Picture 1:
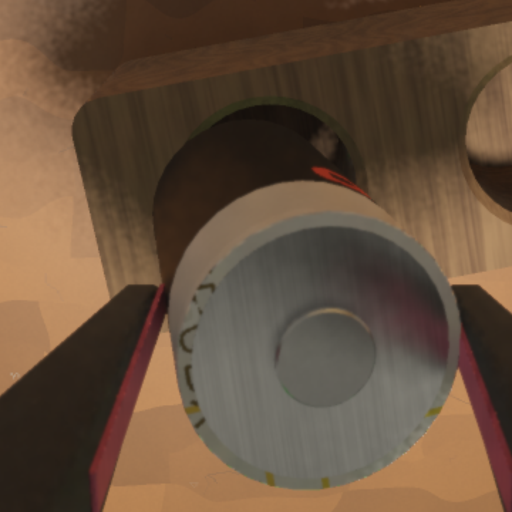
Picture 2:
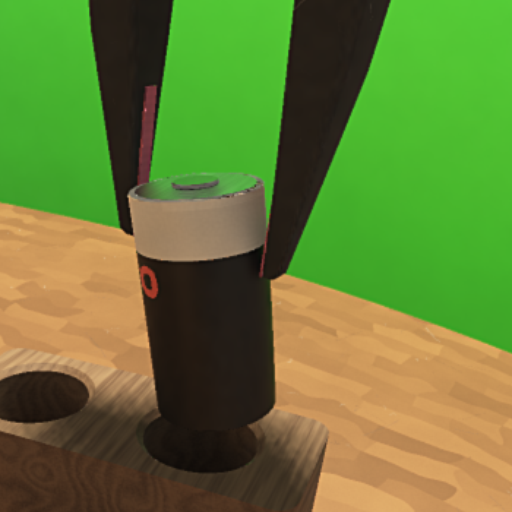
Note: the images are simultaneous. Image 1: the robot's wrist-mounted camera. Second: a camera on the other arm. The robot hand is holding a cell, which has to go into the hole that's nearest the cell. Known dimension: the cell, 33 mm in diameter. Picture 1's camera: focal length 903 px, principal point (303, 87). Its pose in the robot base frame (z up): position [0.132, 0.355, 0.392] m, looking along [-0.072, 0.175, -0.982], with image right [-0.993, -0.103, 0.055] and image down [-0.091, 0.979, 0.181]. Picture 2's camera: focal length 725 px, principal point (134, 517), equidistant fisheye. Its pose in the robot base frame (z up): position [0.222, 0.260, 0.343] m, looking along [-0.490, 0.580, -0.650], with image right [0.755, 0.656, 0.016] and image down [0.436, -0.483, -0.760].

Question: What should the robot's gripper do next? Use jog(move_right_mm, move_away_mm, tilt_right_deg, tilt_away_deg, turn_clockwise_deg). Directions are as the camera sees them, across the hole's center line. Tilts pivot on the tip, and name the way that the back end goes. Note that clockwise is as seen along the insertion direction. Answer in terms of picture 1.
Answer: jog(4.5, 1.0, -9, 3, 0)

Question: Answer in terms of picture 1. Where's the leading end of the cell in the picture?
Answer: (246, 210)

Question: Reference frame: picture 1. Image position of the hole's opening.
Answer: (270, 192)

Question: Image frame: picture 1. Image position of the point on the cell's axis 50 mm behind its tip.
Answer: (304, 317)

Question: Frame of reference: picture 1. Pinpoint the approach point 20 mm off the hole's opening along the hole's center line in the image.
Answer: (272, 227)

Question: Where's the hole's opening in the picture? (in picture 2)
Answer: (201, 434)

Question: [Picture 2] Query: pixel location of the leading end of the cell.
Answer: (216, 401)

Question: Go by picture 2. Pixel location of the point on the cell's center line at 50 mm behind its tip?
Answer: (200, 227)

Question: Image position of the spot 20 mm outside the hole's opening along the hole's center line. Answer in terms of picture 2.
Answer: (206, 374)

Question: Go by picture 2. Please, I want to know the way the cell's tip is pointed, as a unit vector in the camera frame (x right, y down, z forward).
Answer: [0.13, 0.78, 0.61]

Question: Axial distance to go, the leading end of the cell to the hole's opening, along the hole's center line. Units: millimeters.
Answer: 13.3 mm

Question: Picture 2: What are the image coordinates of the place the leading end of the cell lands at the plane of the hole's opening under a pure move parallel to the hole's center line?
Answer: (212, 440)

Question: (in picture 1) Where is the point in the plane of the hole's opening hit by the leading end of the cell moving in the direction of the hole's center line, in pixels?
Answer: (246, 188)
